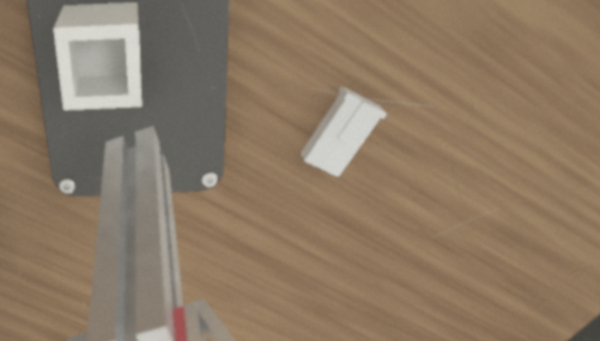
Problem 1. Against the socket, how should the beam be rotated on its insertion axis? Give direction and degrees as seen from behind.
Clockwise 17°

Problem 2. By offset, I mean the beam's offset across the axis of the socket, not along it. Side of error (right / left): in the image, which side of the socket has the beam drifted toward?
Right

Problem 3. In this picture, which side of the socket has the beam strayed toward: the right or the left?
It has strayed toward the right.

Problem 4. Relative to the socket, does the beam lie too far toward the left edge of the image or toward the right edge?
It lies too far toward the right edge.

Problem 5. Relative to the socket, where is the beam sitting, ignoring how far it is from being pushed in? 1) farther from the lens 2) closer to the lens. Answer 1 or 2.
1

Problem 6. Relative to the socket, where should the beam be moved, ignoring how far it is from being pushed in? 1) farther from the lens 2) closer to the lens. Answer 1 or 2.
2

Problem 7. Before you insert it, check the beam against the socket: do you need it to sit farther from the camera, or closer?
Closer
